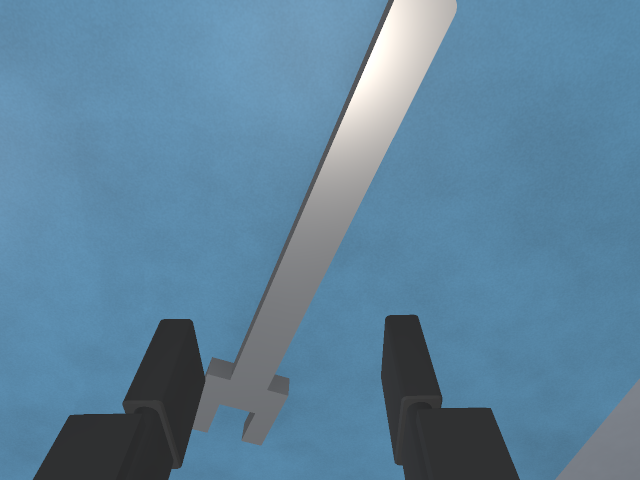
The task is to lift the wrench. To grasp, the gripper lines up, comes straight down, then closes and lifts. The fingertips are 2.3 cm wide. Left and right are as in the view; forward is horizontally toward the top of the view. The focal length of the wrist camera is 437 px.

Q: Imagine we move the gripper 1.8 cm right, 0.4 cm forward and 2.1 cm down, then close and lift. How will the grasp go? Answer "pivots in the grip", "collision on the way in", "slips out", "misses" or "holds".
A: misses

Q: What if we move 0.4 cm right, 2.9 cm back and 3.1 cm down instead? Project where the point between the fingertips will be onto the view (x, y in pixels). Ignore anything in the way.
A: (307, 346)

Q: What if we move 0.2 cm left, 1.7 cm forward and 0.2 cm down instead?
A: (281, 301)

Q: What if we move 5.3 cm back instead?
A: (296, 456)

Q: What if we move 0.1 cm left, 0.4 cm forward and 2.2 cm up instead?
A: (283, 401)

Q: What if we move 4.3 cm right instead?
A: (434, 349)
